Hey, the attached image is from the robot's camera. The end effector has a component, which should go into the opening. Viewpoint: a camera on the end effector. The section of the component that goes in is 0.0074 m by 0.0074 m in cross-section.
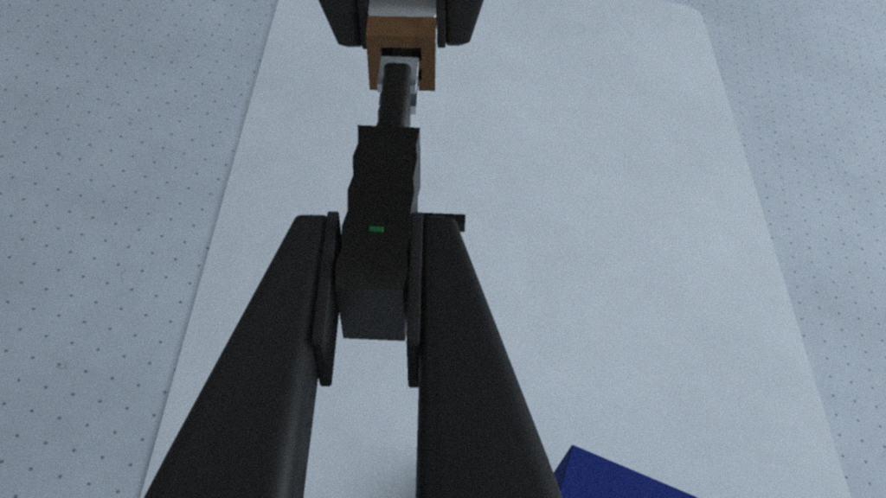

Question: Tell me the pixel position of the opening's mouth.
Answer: [401, 64]
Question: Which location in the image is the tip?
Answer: [400, 70]
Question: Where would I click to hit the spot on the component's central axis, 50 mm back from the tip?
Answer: [377, 268]
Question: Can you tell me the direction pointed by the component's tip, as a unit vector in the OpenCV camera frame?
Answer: [0.04, -0.78, 0.62]
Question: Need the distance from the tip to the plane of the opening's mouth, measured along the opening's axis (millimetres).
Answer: 7.0 mm
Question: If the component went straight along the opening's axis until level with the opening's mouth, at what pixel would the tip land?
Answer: [401, 49]
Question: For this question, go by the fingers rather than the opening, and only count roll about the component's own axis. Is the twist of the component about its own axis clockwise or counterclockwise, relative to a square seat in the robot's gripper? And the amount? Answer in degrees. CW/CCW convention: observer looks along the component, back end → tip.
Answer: 0°
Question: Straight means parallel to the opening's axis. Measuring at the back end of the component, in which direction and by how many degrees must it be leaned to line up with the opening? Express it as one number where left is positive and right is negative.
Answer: -2°
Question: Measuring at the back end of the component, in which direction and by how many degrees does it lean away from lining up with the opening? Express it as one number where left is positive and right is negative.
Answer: +2°
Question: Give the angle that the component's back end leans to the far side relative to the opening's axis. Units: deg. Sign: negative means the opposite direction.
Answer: 1
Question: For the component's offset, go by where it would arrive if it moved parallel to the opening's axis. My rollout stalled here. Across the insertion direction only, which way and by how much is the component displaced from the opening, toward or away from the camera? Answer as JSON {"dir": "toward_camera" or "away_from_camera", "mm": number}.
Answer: {"dir": "toward_camera", "mm": 3.9}
